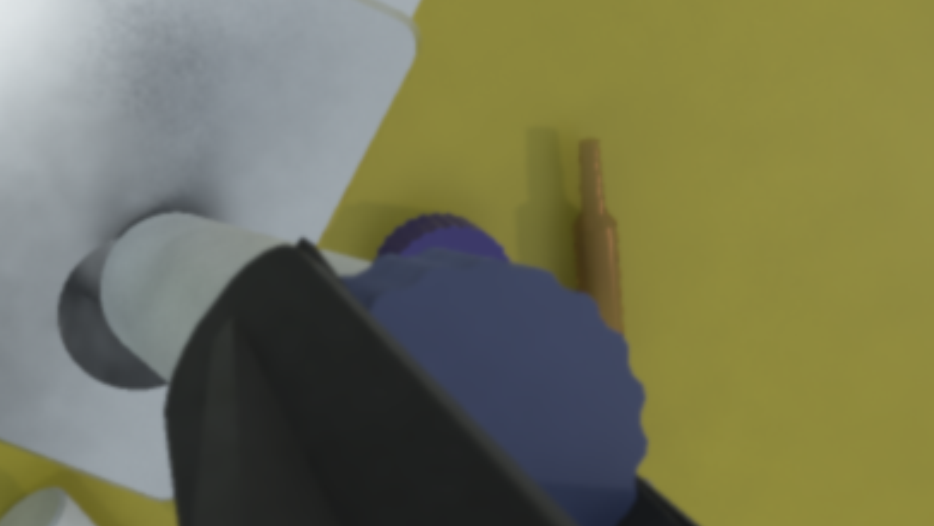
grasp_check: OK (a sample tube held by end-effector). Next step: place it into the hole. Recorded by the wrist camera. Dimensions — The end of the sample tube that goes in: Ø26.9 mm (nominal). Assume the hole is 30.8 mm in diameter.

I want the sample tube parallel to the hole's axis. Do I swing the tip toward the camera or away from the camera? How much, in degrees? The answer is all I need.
toward, 8°
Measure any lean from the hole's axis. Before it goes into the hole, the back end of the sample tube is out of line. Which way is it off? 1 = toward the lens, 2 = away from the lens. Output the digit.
1
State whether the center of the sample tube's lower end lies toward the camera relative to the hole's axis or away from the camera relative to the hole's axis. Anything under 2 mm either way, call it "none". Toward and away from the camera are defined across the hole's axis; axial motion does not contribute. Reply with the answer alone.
toward
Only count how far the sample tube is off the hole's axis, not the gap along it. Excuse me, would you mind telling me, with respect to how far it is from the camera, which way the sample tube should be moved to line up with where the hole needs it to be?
Farther from the camera
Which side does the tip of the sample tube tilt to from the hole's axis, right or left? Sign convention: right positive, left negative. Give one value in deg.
-11
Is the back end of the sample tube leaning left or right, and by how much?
Right, 11°
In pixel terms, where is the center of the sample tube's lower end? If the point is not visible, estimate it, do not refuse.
(172, 287)
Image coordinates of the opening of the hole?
(140, 314)
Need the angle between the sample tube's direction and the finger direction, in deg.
15°
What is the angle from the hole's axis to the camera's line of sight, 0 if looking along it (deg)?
22°
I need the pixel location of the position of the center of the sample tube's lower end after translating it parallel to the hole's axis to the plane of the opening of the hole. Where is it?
(169, 279)
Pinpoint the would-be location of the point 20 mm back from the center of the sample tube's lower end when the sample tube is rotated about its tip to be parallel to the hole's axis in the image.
(187, 328)
